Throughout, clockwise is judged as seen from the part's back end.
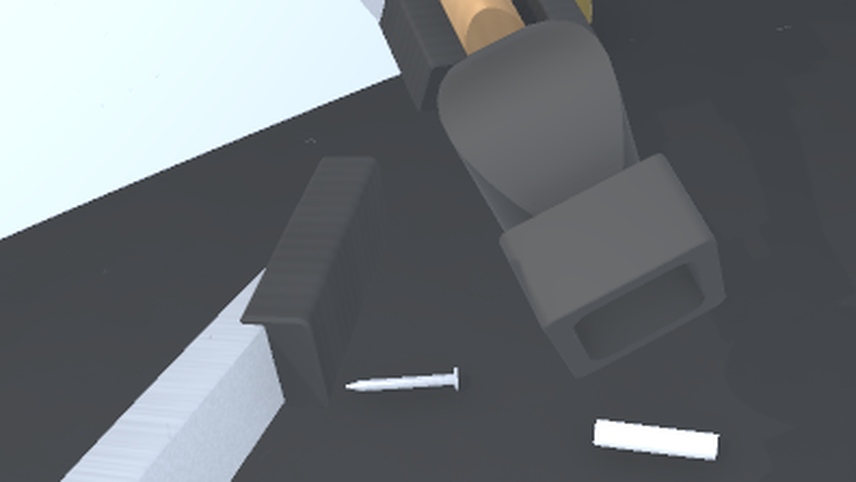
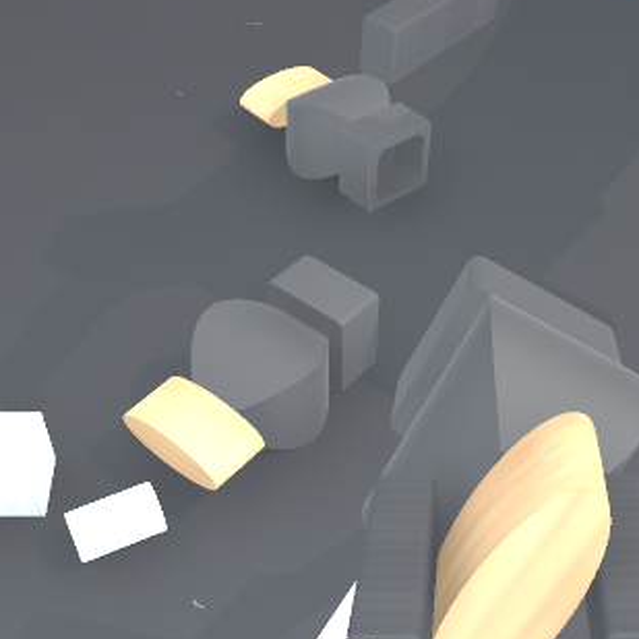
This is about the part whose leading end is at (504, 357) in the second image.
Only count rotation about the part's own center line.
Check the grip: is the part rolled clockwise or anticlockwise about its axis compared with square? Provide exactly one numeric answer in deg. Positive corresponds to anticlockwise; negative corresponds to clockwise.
-30
